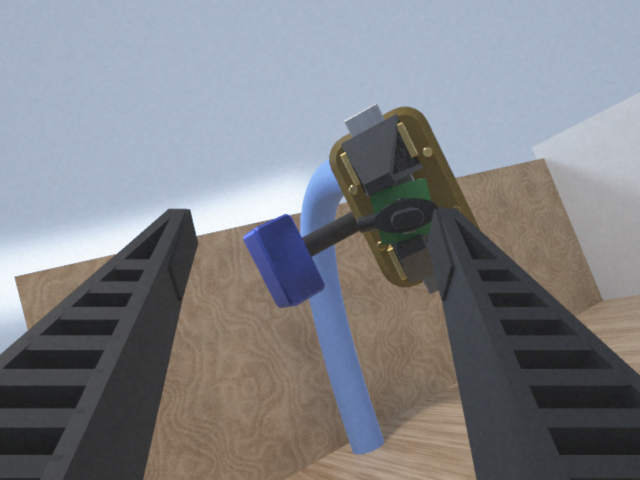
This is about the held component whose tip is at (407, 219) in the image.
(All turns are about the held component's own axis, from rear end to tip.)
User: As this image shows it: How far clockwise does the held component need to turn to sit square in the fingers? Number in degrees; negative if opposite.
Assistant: -11.7
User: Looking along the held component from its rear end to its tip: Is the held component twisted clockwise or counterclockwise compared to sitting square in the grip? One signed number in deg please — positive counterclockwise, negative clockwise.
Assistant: 11.7
